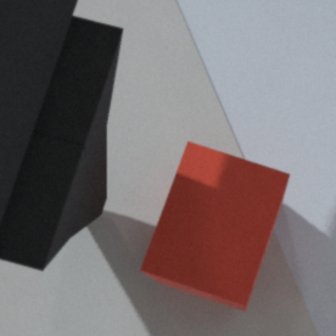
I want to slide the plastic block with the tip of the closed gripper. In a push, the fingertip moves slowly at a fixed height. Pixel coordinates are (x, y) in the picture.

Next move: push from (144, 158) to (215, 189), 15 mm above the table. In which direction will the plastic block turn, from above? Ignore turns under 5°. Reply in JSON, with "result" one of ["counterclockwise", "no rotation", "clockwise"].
{"result": "clockwise"}
